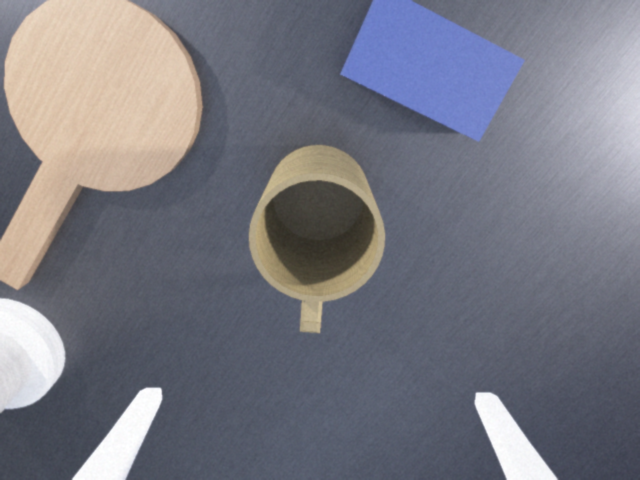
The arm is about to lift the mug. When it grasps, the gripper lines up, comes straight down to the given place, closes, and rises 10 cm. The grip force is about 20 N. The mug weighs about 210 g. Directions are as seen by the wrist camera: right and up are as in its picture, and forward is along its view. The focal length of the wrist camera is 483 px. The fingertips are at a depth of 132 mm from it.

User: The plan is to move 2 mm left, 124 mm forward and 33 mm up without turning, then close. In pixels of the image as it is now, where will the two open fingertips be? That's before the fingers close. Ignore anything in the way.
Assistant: [234, 257] and [397, 259]

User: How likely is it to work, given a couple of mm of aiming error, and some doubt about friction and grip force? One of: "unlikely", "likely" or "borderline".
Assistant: unlikely

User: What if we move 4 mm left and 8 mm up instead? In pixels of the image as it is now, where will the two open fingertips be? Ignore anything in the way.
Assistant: [144, 364] and [459, 369]

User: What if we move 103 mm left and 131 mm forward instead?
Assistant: [50, 316] and [208, 319]

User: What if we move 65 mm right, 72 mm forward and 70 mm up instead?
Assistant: [371, 173] and [574, 175]

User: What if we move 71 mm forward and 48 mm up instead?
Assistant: [216, 226] and [421, 228]
